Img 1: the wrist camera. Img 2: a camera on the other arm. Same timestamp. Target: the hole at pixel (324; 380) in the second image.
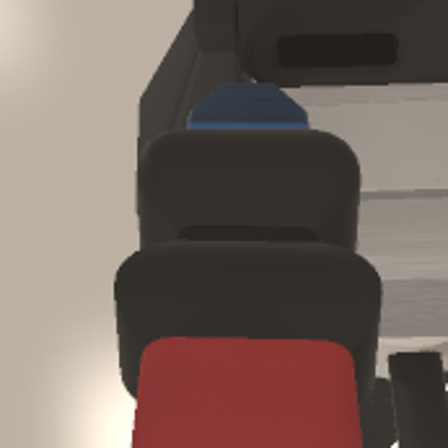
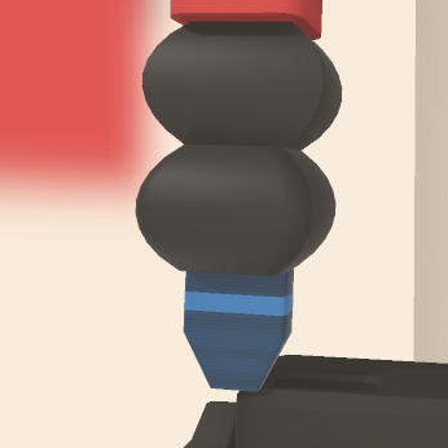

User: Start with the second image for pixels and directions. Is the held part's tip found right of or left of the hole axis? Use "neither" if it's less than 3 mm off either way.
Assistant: left
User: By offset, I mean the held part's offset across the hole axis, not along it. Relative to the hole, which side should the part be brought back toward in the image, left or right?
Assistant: Right
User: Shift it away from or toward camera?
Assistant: Away
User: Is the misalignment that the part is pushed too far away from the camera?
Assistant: No
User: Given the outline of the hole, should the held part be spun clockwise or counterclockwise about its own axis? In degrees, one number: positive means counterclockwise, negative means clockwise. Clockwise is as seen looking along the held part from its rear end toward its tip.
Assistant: 3
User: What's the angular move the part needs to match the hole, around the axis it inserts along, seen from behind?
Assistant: 3 degrees counterclockwise
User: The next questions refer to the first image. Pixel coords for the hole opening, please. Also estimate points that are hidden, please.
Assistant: (338, 54)
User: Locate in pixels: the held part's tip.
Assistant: (248, 89)
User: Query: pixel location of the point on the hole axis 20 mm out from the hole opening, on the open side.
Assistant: (347, 125)
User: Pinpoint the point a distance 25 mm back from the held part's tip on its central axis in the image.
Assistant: (247, 183)
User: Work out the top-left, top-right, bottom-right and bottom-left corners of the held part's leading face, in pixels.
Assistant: (221, 82), (275, 82), (275, 95), (221, 95)
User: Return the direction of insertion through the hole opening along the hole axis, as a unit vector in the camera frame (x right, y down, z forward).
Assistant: [0.05, -0.50, 0.86]
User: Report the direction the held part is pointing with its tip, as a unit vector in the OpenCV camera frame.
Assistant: [0.05, -0.50, 0.86]
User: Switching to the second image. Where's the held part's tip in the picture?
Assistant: (235, 387)
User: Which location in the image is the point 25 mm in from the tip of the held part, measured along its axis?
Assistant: (241, 244)
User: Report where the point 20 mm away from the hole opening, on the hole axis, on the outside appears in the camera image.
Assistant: (328, 271)
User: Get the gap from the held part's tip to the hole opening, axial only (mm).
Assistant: 0.2 mm
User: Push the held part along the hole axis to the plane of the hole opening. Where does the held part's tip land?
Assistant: (235, 388)
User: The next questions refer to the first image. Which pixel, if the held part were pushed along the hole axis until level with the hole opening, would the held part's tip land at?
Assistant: (248, 88)
